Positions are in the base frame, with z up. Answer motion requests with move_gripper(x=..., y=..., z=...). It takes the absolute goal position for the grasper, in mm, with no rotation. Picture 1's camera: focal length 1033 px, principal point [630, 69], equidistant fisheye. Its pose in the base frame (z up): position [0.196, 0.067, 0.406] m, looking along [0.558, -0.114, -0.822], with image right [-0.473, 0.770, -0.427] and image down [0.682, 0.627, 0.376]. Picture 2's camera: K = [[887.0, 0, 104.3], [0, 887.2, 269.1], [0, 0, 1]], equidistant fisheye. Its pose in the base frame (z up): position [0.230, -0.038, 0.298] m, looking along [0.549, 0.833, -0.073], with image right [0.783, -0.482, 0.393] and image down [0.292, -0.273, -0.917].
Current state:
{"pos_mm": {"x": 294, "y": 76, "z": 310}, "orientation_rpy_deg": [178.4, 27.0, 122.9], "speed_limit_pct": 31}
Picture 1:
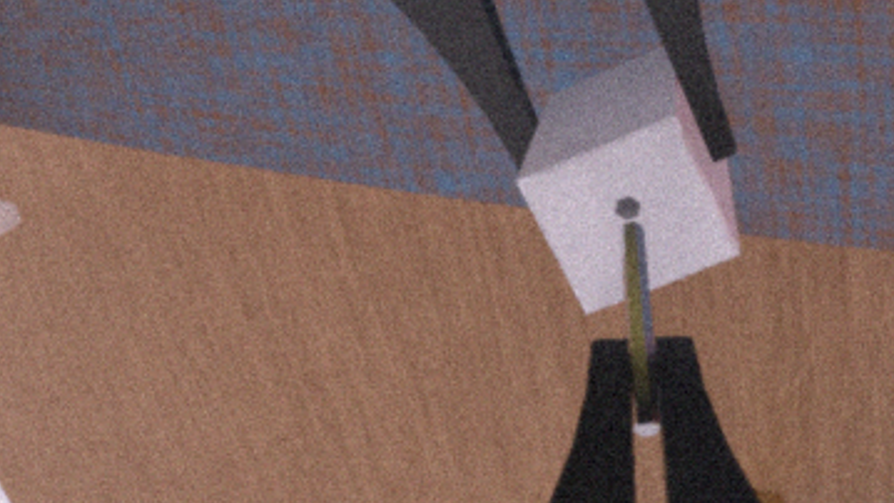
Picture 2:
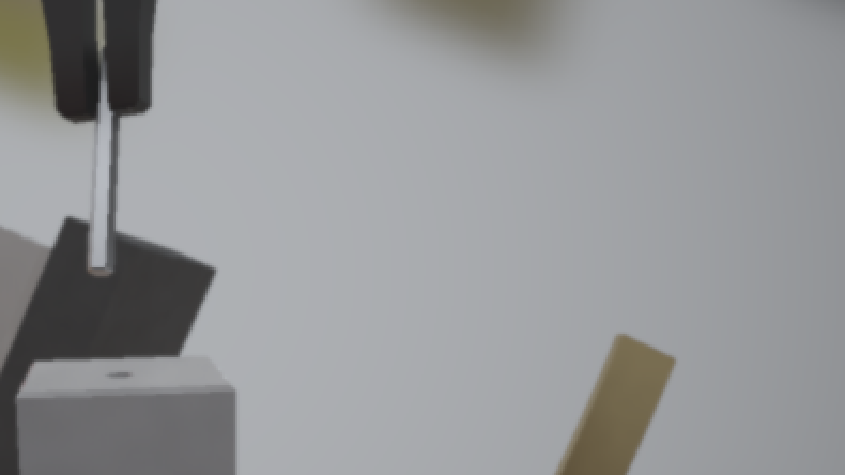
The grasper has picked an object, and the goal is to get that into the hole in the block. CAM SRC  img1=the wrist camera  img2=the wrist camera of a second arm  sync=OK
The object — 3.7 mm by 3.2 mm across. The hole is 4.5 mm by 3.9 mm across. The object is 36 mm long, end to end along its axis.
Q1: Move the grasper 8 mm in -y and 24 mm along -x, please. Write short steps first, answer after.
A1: Now at {"x": 294, "y": 76, "z": 310}
Move by {"x": -24, "y": -8, "z": 0}
x: 294 - 24 = 270
y: 76 - 8 = 68
z: 310 + 0 = 310
Answer: move_gripper(x=270, y=68, z=310)
